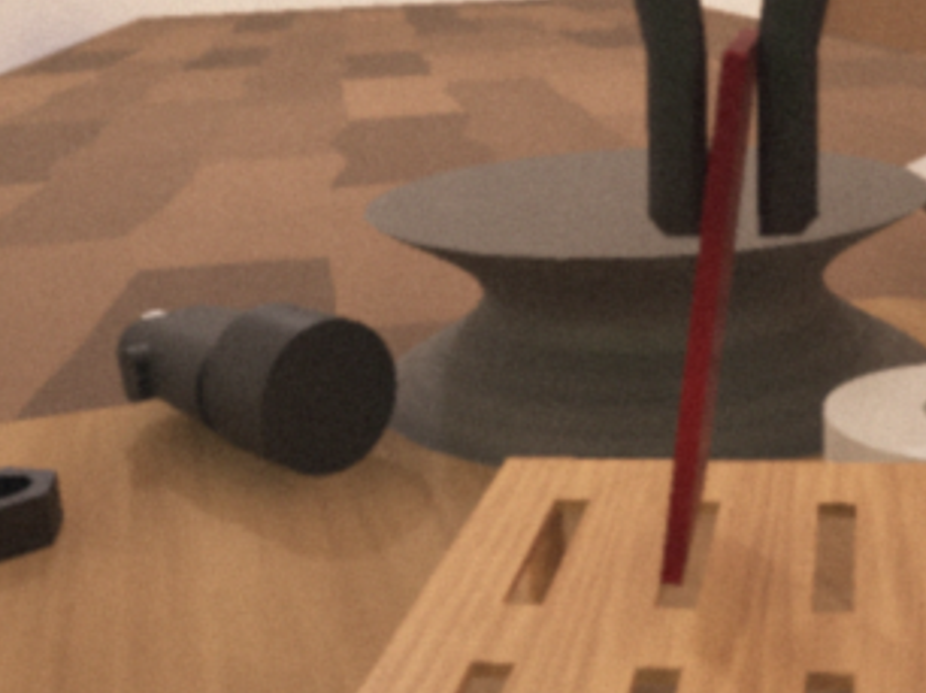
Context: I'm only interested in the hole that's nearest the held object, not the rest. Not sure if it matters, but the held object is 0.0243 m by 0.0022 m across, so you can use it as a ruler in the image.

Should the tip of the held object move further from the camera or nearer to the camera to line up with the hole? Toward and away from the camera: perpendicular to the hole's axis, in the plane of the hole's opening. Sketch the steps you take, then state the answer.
Lower end at (683, 532), hole at (690, 550)
Gap along the axis ≈ 3.7 mm
Pushed straight in, it lands at (685, 564)
Its miss has a component of 13.8 px nearer to the camera
Scale that way ≈ 4.13 px/mm
Offset = 13.8 / 4.13 = 3.3 mm
Answer: Further
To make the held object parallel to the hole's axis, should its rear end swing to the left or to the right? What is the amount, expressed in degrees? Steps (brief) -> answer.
Lower end at (683, 532)
50 mm back along its center line: (742, 55)
If it were straight, that would be at (664, 51)
The difference has a component of 77.0 px to the right
At about 10.45 px/mm, that's 77.0 / 10.45 = 7.4 mm
Its rear end leans asin(7.4 / 50) = 9° that way, so its lower end points to the left
Answer: Left, 9°
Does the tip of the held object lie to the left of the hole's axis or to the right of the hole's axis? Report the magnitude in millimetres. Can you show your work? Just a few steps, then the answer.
Lower end at (683, 532), hole at (690, 550)
Gap along the axis ≈ 3.7 mm
Pushed straight in, it lands at (685, 564)
Its miss has a component of 5.6 px to the left
Scale that way ≈ 9.39 px/mm
Offset = 5.6 / 9.39 = 0.6 mm
Answer: Left, 0.6 mm
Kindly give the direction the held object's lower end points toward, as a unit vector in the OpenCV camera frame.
[-0.11, 0.96, 0.26]
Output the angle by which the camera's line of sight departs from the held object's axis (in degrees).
64°
